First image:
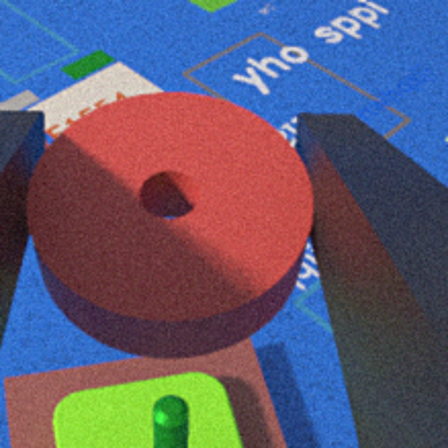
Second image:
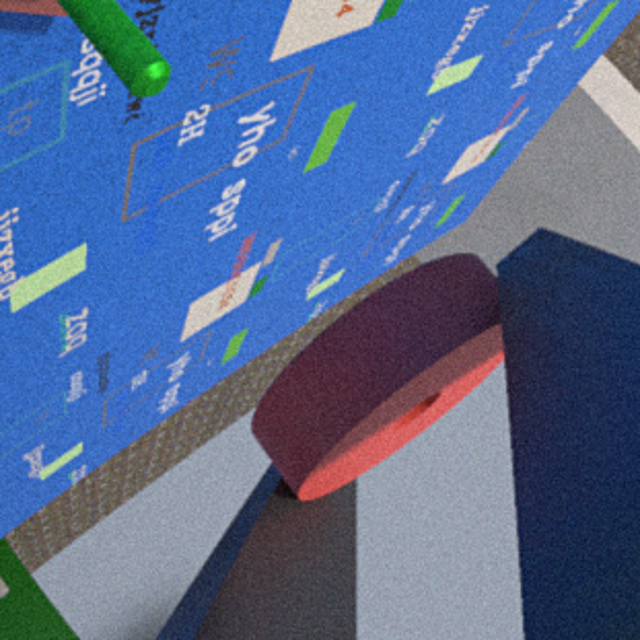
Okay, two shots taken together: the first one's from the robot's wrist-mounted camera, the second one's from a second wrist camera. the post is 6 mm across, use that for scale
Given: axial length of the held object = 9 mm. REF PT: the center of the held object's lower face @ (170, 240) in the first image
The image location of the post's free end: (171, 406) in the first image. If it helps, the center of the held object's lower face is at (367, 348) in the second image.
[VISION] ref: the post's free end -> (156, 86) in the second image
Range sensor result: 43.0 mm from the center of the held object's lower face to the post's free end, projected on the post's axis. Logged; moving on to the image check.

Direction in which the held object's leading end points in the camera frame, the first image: [-0.01, 0.62, 0.79]
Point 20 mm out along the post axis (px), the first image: (171, 335)
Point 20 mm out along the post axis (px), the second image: (249, 198)

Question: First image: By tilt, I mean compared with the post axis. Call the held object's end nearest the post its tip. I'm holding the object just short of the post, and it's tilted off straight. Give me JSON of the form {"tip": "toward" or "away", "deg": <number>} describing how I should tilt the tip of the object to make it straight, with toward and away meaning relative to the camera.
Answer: {"tip": "toward", "deg": 8}
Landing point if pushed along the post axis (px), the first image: (170, 421)
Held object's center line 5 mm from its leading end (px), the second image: (395, 384)
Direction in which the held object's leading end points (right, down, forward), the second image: [-0.61, -0.78, 0.14]
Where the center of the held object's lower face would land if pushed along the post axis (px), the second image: (146, 81)

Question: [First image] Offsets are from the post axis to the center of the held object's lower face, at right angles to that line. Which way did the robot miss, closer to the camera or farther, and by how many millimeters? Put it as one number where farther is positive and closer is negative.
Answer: -2.7 mm

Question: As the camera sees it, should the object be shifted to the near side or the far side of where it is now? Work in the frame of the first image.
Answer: the far side
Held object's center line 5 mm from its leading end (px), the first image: (170, 214)

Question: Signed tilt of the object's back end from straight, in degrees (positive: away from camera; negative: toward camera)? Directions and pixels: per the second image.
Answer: -7°

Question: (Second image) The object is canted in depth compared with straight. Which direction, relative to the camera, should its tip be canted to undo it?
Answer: Toward the camera
